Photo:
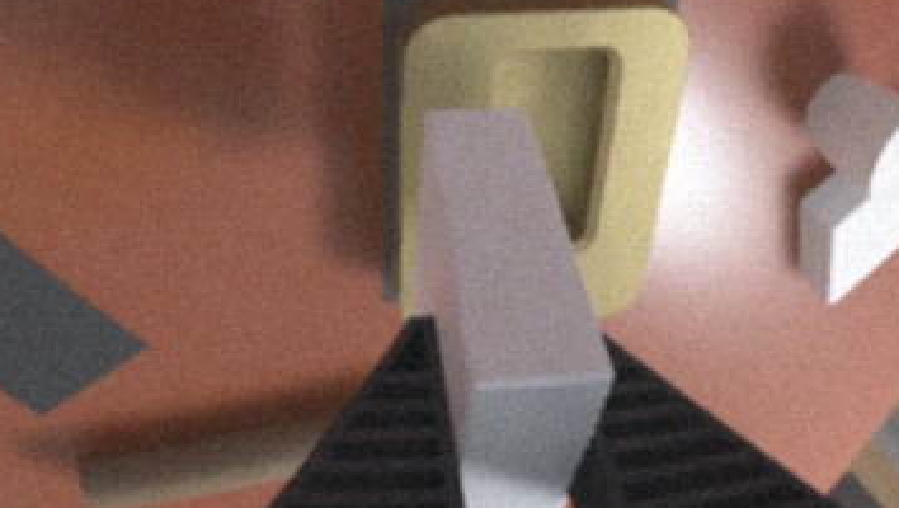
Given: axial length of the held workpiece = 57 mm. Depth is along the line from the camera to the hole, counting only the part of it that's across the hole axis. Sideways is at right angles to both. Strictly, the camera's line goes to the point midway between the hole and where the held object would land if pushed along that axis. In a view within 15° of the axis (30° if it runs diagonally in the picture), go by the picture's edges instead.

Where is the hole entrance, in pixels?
(550, 162)
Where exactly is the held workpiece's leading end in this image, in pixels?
(464, 205)
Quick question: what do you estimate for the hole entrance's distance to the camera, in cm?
16.4 cm
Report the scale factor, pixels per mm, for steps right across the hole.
5.2
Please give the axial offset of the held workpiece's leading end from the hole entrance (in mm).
11.8 mm
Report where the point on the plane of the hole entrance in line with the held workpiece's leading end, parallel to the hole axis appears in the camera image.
(456, 167)
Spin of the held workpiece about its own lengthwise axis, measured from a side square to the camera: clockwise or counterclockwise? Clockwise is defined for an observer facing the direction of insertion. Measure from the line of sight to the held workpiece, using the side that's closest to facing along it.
clockwise
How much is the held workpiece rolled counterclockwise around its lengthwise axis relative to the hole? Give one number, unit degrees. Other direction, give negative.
-2
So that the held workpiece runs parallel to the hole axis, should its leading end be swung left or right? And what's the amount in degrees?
left, 1°
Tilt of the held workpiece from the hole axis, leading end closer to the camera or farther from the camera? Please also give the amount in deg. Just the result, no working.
closer, 2°
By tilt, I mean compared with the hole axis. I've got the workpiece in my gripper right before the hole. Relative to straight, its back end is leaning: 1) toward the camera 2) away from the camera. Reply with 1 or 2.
2
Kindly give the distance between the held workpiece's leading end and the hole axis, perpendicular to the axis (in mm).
18.3 mm
